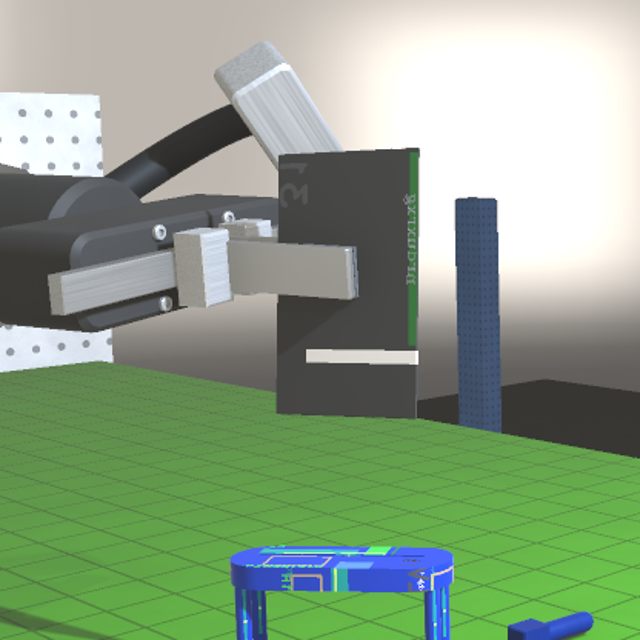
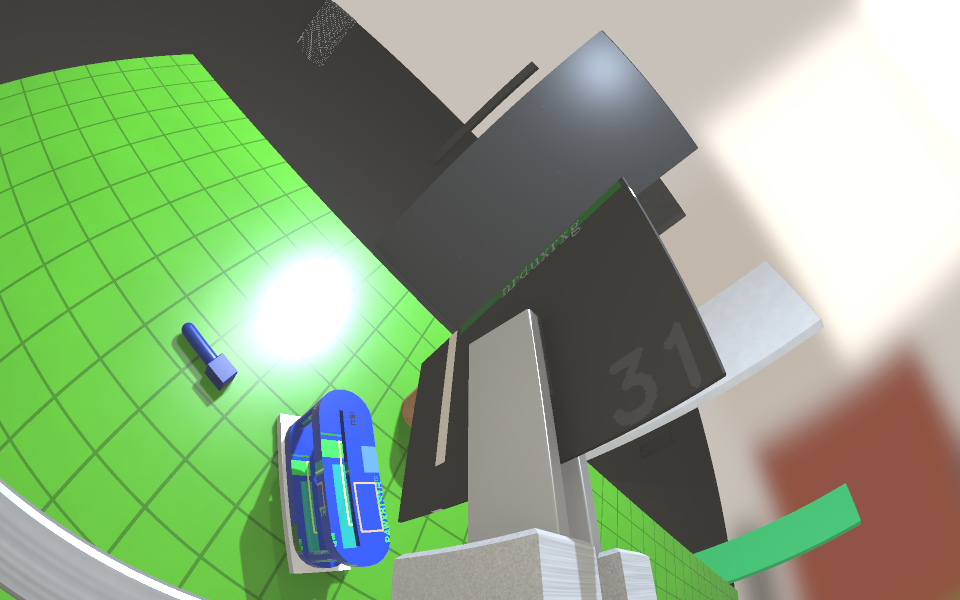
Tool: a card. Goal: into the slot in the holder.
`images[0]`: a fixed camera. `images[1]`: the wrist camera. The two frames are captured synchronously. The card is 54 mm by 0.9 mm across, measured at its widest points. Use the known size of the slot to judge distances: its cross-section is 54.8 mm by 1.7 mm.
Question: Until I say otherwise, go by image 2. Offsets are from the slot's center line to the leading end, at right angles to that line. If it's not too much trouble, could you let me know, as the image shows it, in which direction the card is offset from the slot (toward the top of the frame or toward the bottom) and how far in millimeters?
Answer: Toward the top of the frame, 2.7 mm
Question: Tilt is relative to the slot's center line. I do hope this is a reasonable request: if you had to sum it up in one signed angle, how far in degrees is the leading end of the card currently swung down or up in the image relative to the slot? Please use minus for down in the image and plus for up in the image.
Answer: -3°
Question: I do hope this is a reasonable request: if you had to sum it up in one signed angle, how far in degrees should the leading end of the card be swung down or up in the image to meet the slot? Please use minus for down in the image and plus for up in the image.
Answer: +3°
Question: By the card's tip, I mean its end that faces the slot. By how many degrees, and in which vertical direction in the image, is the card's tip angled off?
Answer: 3° down
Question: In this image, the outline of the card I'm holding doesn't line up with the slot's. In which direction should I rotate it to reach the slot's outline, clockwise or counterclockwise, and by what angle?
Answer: Counterclockwise, 19°.
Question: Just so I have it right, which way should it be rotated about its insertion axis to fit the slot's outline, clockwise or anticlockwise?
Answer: Anticlockwise
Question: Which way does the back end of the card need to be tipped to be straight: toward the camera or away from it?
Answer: The back end needs to be tipped away from the camera.
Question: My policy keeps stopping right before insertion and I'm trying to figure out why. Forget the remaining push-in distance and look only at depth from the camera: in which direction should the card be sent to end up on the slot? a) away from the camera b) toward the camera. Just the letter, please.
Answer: a
